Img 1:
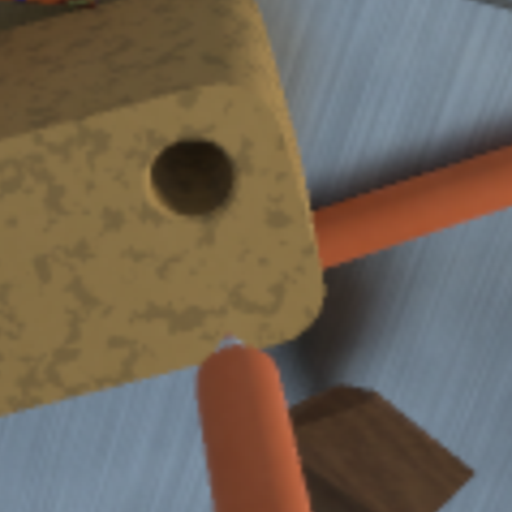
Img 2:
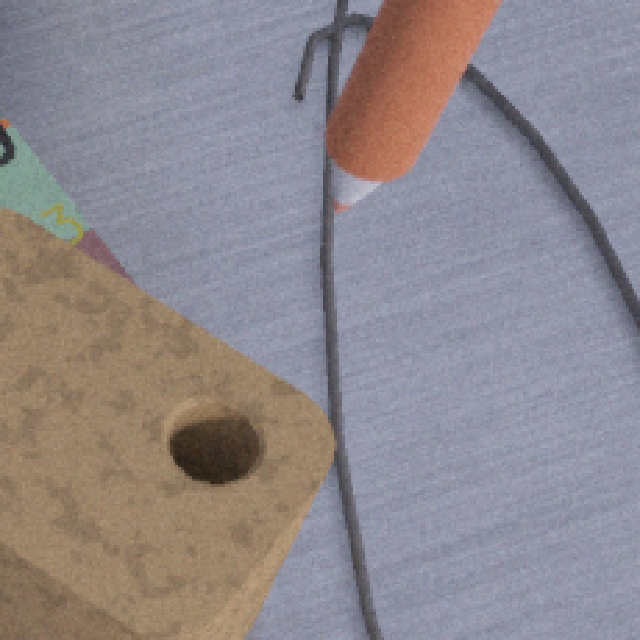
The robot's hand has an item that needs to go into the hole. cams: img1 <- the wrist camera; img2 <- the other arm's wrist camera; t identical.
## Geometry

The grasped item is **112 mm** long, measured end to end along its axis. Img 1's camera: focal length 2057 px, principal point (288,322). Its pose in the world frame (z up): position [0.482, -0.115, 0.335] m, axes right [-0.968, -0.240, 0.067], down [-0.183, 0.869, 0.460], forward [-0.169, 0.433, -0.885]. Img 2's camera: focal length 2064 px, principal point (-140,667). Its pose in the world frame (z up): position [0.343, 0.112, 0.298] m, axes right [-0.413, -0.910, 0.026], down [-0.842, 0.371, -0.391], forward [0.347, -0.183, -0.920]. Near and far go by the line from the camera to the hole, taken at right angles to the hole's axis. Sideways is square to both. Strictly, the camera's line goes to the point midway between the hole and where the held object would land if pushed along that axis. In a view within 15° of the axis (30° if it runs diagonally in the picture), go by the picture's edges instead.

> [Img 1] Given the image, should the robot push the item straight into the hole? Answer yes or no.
No. Swing the item's rear end 3 deg to the left, pivoting on its leading end. Shift the item 3.4 mm to the left and 2.0 mm further from the camera. Then guide it straight in.
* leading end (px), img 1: (228,337)
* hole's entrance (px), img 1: (191,180)
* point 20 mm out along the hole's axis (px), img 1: (195,236)
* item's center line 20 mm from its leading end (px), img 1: (242,412)
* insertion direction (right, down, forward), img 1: [-0.07, -0.46, 0.89]
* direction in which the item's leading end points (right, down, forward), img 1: [-0.11, -0.44, 0.89]
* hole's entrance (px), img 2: (214,440)
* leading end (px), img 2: (337,209)
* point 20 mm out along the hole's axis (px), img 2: (243,363)
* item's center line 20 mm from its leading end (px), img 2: (393,98)
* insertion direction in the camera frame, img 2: [-0.03, 0.39, 0.92]
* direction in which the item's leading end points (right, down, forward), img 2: [-0.07, 0.37, 0.92]
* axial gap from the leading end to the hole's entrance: 55.0 mm
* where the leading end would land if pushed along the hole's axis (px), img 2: (242,448)
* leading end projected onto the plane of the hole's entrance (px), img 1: (213,166)
